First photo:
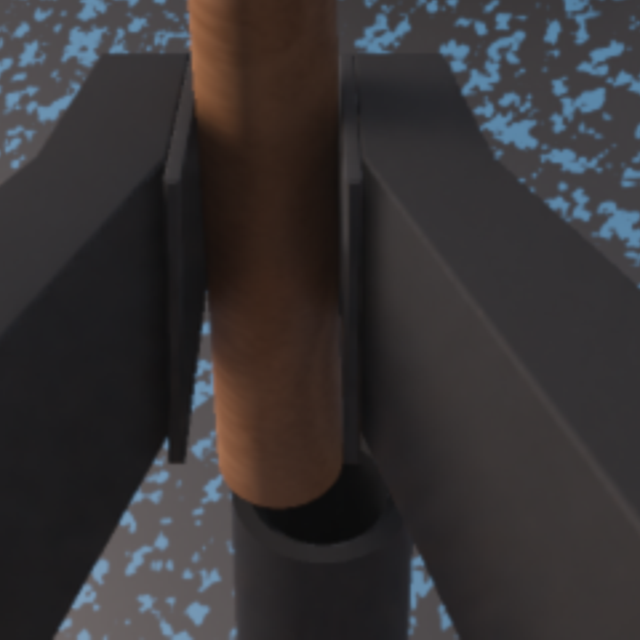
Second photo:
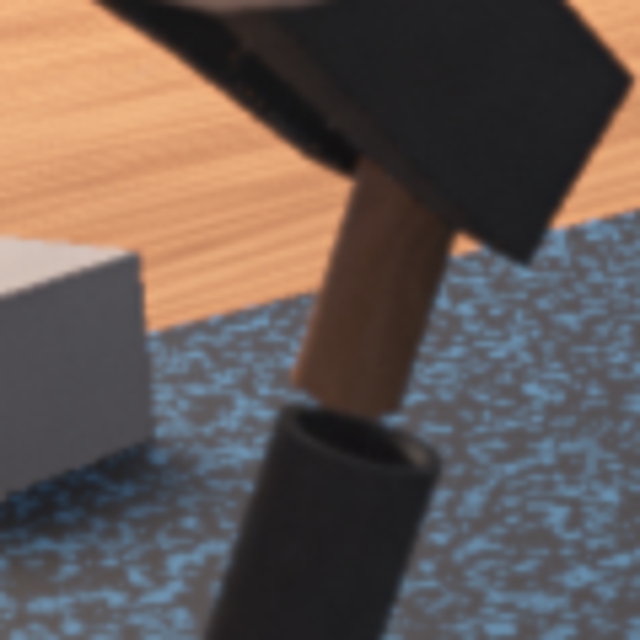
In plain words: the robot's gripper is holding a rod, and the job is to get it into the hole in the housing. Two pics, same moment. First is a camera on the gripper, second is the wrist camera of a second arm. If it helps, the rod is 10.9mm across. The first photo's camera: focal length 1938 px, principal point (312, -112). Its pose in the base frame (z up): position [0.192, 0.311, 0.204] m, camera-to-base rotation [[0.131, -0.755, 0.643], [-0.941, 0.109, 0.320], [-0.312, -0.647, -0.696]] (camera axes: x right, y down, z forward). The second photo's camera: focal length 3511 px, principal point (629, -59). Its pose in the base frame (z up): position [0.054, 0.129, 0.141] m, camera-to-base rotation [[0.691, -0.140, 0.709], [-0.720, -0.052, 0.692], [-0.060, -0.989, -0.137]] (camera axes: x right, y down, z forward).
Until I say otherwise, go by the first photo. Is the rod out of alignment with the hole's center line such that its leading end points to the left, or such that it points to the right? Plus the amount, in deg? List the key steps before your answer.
Leading end at (280, 456)
30 mm back along its center line: (270, 204)
If it were straight, that would be at (277, 204)
The difference has a component of 6.3 px to the left
At about 12.71 px/mm, that's 6.3 / 12.71 = 0.5 mm
Its back end leans asin(0.5 / 30) = 1° that way, so its leading end points to the right
Final answer: 1° right
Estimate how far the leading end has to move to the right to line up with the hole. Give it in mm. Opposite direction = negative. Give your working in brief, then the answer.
Leading end at (280, 456), hole at (323, 484)
Gap along the axis ≈ 2.8 mm
Pushed straight in, it lands at (281, 477)
Its miss has a component of 42.0 px to the left
Scale that way ≈ 11.36 px/mm
Offset = 42.0 / 11.36 = 3.7 mm
Final answer: 3.7
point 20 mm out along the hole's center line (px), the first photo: (323, 325)
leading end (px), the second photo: (345, 395)
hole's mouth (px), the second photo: (360, 438)
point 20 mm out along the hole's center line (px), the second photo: (427, 241)
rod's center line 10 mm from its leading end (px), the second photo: (377, 296)
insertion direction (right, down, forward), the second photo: [-0.32, 0.94, 0.13]
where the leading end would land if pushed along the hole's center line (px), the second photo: (336, 421)
